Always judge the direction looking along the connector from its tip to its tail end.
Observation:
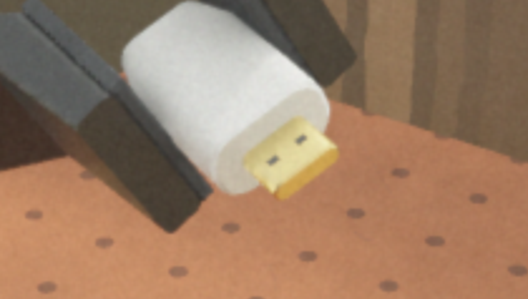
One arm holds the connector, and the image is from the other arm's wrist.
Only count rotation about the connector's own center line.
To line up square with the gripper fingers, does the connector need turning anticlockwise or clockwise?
Anticlockwise
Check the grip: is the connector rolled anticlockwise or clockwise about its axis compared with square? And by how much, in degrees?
7° clockwise
